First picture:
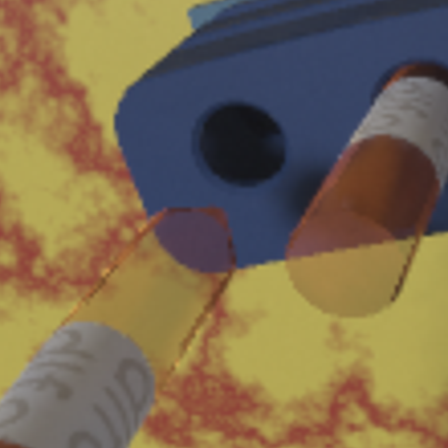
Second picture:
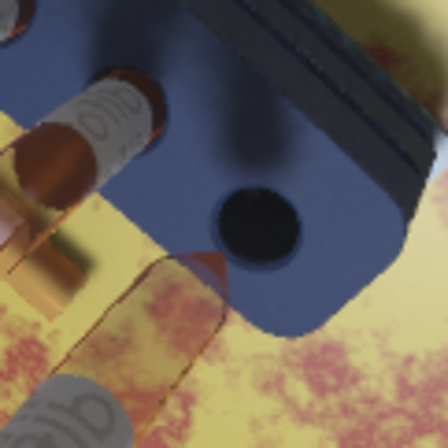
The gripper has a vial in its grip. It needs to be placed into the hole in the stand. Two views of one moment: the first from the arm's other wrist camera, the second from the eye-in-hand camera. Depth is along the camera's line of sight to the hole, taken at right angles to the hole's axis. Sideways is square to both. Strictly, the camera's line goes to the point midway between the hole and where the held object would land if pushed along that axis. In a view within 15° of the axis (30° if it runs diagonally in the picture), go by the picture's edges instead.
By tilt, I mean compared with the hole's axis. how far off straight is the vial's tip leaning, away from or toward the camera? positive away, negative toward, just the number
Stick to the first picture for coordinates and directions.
+5°
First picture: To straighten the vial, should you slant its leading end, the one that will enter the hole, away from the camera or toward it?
toward
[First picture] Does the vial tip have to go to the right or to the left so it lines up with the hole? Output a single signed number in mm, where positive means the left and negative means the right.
4.2
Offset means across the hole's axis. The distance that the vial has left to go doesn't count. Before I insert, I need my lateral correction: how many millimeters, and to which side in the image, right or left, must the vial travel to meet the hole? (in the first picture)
4.2 mm, left
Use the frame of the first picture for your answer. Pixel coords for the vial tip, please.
(215, 217)
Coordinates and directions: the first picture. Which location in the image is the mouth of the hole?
(239, 149)
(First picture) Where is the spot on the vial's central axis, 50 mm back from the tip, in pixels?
(103, 368)
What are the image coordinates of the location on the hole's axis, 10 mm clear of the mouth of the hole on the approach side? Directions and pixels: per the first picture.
(222, 171)
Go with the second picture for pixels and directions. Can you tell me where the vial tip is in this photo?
(216, 261)
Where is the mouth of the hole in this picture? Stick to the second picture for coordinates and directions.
(256, 228)
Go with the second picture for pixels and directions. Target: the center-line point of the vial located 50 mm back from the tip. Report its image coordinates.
(88, 415)
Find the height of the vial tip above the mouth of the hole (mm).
24.7 mm
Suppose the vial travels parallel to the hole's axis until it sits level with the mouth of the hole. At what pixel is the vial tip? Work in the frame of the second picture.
(252, 209)
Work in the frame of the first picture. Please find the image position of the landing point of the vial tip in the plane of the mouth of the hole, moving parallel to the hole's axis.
(260, 158)
